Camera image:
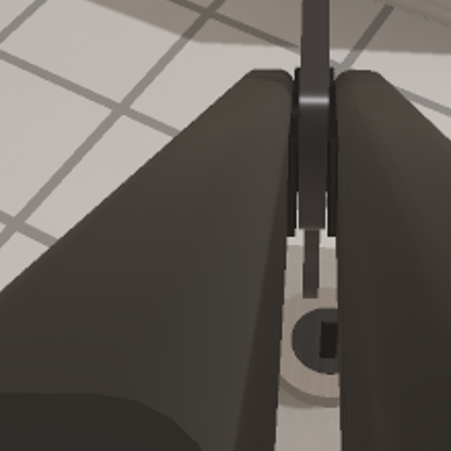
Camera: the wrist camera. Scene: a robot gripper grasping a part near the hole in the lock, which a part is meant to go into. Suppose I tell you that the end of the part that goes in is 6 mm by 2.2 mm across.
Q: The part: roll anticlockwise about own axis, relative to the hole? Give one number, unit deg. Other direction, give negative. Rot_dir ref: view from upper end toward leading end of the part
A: 3

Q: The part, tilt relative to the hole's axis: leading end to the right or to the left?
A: right

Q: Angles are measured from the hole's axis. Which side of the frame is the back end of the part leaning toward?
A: Left

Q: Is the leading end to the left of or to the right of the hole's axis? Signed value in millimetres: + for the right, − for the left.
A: -3

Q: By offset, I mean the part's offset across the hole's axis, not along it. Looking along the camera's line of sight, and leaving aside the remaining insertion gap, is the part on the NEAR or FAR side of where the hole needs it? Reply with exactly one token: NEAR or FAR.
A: NEAR

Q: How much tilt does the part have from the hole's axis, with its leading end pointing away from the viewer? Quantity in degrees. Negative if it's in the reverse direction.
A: 2
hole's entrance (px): (329, 340)
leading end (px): (310, 293)
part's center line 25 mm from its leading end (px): (312, 188)
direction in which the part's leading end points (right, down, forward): [-0.02, 0.73, 0.68]
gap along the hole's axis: 16 mm
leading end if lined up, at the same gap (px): (335, 281)
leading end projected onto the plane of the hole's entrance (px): (305, 352)
